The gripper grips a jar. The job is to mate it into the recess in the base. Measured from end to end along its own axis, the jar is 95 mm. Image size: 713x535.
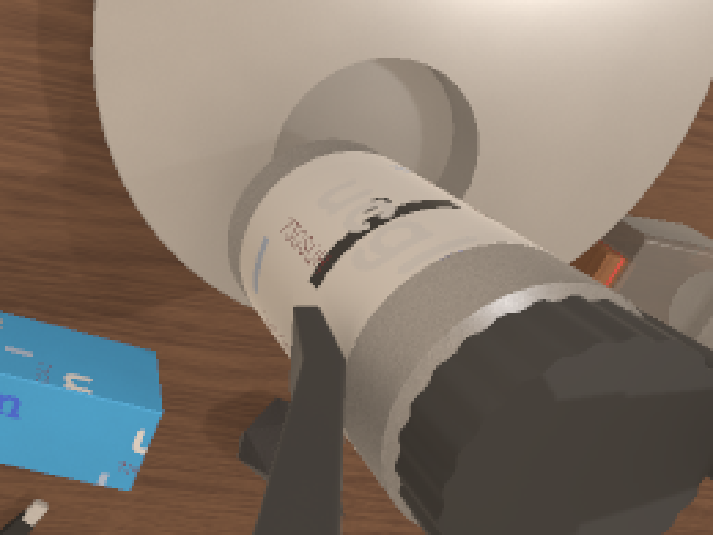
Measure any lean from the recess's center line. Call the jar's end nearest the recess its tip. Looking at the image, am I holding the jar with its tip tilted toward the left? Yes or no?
Yes

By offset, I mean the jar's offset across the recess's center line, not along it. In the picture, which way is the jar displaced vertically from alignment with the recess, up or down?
Down

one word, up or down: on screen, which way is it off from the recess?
down
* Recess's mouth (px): [375, 163]
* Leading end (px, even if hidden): [316, 229]
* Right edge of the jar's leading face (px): [395, 222]
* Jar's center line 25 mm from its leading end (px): [360, 270]
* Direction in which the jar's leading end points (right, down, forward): [-0.22, -0.39, 0.89]
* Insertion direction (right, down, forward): [-0.07, -0.41, 0.91]
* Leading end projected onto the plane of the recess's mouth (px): [310, 220]
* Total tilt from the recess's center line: 9.2°
